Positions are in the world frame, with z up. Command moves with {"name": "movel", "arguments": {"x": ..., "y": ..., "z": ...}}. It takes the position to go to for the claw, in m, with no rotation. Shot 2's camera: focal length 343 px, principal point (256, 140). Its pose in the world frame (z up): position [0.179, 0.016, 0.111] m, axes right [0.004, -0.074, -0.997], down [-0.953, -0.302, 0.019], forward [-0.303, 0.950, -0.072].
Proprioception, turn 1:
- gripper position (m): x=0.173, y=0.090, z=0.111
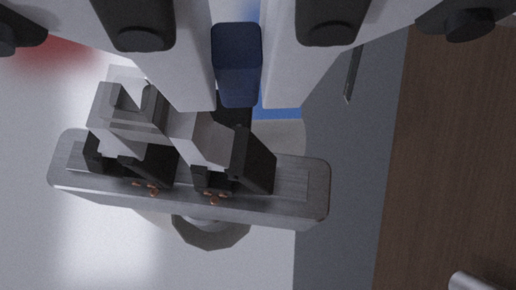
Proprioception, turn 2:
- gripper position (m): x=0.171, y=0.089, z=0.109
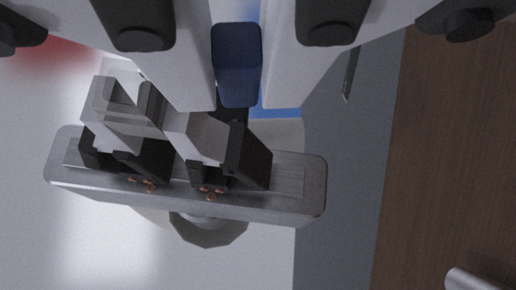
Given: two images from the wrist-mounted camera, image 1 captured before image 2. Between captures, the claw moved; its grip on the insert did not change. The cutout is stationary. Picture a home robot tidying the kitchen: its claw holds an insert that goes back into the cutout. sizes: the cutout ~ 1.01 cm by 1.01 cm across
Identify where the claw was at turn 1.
x=0.173, y=0.090, z=0.111
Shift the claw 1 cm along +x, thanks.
{"name": "movel", "arguments": {"x": 0.181, "y": 0.089, "z": 0.109}}
